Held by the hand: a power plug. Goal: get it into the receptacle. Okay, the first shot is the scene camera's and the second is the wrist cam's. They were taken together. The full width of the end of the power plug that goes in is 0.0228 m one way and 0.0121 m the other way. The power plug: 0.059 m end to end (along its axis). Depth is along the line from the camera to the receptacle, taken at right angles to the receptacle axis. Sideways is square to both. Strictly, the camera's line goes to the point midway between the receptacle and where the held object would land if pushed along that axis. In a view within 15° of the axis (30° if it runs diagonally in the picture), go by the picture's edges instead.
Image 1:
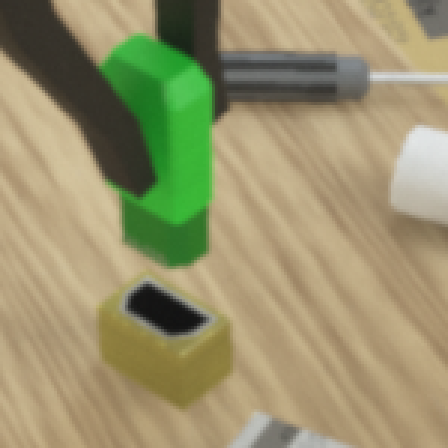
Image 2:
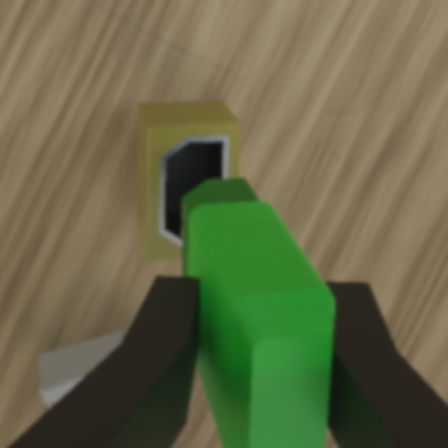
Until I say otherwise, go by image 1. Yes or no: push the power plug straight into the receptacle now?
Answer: Yes. It's lined up and straight, so guide it straight in.

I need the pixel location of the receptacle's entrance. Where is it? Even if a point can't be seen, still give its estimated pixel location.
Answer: (163, 311)

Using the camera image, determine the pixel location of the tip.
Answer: (161, 245)

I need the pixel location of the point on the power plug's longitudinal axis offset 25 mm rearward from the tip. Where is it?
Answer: (157, 168)

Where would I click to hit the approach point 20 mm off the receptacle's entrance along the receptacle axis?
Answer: (161, 253)

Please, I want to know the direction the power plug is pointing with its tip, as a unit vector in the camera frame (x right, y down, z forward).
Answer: [-0.03, 0.65, 0.76]

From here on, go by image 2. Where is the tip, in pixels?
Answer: (212, 233)

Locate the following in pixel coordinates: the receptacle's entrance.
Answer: (193, 193)

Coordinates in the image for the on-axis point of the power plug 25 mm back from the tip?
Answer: (238, 290)

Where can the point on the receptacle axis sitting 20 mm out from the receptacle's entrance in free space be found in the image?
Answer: (210, 228)

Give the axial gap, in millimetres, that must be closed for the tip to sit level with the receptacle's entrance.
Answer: 22.7 mm

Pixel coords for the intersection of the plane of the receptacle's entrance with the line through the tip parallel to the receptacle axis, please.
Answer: (193, 193)

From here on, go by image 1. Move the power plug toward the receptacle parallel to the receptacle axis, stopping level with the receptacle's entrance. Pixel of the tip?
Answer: (164, 311)
